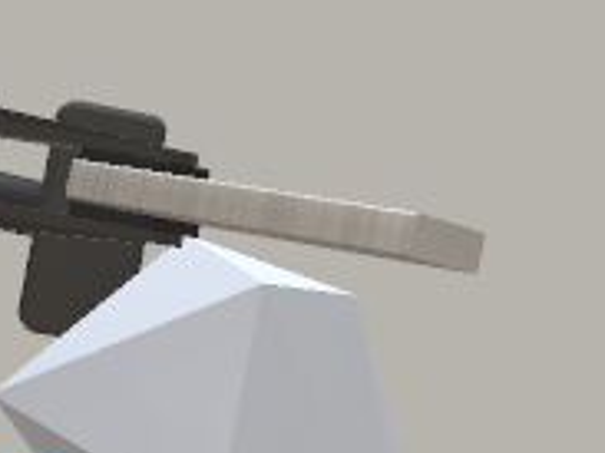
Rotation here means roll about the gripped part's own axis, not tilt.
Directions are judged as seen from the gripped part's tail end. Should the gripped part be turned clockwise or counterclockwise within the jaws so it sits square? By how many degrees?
Clockwise, 3°
